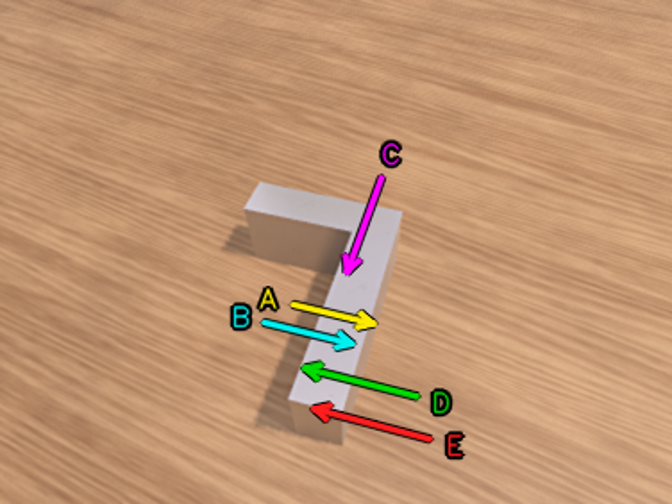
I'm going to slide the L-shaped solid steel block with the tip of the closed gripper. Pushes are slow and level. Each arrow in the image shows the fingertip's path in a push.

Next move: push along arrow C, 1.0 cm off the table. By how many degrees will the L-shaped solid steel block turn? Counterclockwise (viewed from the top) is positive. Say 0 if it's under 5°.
0
